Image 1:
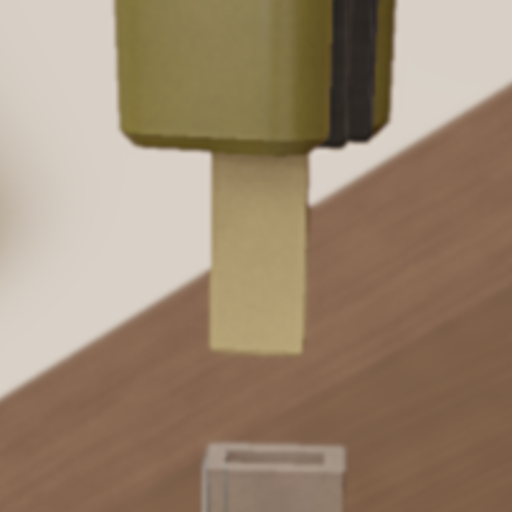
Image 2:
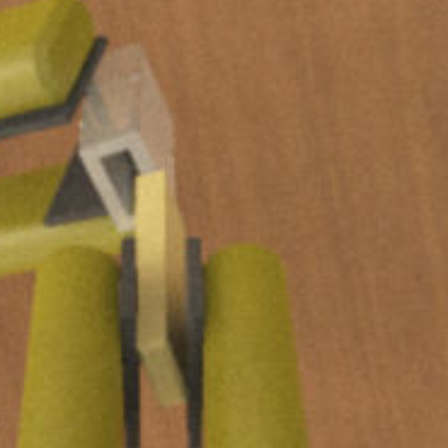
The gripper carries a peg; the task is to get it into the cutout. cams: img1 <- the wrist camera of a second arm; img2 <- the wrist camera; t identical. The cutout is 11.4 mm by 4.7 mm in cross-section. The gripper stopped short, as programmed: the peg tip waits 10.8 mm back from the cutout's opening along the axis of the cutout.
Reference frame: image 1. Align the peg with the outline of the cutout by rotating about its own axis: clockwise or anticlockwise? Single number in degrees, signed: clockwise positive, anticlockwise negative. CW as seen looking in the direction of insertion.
-5

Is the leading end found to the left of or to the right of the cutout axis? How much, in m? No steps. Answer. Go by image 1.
left, 0.0021 m

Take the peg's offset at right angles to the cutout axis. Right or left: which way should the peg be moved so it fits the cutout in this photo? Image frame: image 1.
right

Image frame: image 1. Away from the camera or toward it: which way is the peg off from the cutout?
away

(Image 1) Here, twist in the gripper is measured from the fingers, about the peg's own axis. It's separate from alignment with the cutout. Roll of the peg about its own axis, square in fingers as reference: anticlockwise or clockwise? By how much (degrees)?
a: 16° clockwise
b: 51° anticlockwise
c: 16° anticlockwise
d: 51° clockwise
c

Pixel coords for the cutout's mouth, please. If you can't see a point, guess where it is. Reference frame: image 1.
(275, 457)

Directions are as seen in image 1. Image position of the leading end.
(258, 351)

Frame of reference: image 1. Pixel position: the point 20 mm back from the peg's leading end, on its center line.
(260, 171)

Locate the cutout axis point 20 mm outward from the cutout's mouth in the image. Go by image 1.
(277, 282)

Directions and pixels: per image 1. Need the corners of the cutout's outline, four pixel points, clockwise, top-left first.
(227, 449), (324, 452), (324, 465), (224, 462)

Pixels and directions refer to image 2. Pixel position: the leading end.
(161, 201)

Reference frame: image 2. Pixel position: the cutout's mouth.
(128, 183)

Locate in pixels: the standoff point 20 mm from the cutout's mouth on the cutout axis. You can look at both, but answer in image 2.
(126, 266)

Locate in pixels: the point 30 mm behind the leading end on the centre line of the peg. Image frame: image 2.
(162, 344)

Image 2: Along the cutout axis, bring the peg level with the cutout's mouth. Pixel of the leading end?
(160, 158)

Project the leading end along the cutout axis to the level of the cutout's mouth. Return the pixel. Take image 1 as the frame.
(257, 440)

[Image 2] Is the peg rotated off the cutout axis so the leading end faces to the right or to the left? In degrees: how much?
0°
